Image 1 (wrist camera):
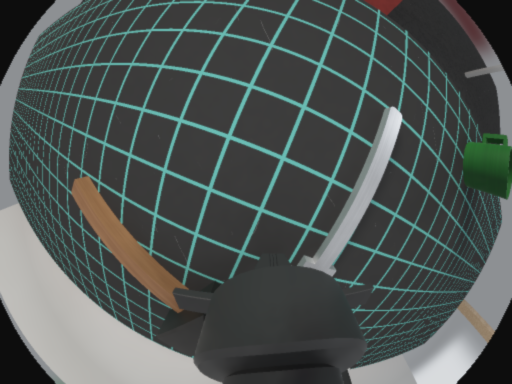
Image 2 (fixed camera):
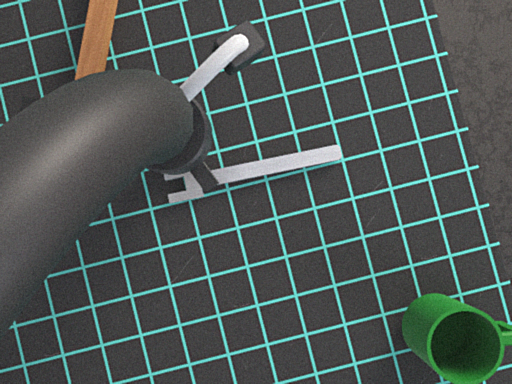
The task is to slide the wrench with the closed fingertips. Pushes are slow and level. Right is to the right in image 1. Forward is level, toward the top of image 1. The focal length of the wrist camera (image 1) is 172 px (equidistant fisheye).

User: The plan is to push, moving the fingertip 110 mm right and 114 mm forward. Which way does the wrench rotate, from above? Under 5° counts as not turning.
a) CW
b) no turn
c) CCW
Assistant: a

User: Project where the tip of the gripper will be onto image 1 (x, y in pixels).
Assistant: [395, 129]
